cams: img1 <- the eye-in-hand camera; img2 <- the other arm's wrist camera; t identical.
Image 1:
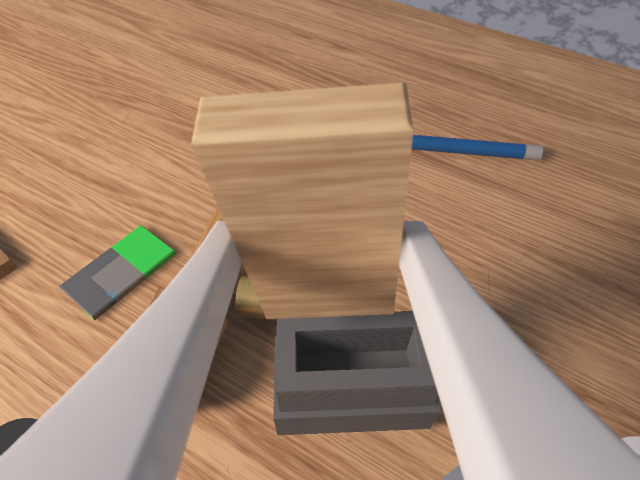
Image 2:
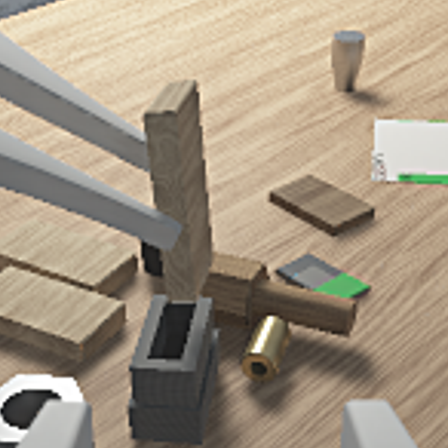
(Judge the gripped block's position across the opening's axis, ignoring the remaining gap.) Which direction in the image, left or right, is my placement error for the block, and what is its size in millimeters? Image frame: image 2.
Right, 8.4 mm
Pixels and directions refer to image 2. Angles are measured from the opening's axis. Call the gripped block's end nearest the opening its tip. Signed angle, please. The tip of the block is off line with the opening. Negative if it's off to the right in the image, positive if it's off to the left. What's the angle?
-3°
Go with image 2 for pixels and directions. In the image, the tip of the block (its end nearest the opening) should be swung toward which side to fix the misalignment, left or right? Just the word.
left
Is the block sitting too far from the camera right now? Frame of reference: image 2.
Yes
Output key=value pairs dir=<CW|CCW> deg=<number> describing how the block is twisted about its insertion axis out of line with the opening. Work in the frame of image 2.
dir=CW deg=2
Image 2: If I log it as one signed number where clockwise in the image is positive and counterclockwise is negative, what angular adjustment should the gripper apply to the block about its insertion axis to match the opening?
-2°
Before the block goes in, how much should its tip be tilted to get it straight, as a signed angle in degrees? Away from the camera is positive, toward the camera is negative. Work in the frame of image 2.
+6°
